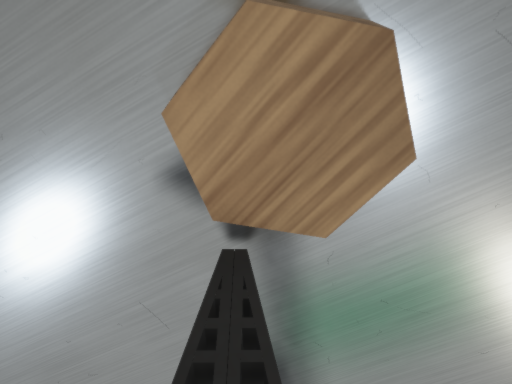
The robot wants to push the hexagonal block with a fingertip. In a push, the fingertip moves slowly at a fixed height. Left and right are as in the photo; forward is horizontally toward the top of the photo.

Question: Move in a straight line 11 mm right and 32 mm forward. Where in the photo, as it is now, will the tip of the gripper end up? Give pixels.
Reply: (267, 181)

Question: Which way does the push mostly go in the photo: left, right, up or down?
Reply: up

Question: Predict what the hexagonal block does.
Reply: It slides along with almost no turn.

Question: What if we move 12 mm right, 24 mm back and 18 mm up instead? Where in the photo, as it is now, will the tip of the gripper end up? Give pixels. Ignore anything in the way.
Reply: (268, 347)

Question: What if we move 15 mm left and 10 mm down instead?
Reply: (196, 243)

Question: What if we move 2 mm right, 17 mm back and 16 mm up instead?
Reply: (239, 330)

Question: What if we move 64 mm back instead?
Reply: (239, 378)
